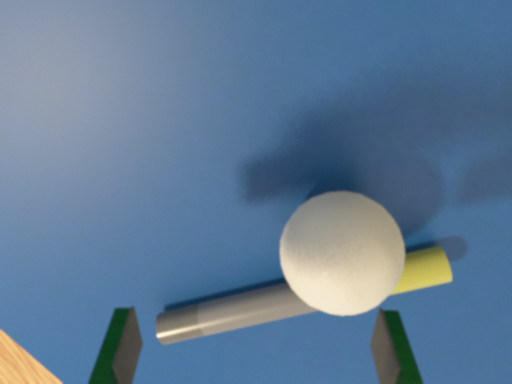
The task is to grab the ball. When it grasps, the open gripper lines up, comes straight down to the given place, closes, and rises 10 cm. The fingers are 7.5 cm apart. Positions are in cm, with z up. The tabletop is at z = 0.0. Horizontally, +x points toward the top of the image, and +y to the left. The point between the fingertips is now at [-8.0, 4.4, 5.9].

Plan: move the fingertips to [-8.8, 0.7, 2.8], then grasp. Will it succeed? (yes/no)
yes

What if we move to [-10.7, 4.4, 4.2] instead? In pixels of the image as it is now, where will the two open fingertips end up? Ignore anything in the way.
[160, 332] and [352, 333]

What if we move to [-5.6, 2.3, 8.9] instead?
[181, 366] and [511, 369]

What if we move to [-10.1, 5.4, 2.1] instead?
[144, 283] and [322, 285]

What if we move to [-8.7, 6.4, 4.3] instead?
[95, 301] and [302, 302]

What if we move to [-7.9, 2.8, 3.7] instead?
[195, 271] and [402, 273]

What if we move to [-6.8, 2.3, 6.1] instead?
[199, 305] and [450, 307]

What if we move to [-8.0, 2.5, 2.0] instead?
[210, 243] and [399, 245]
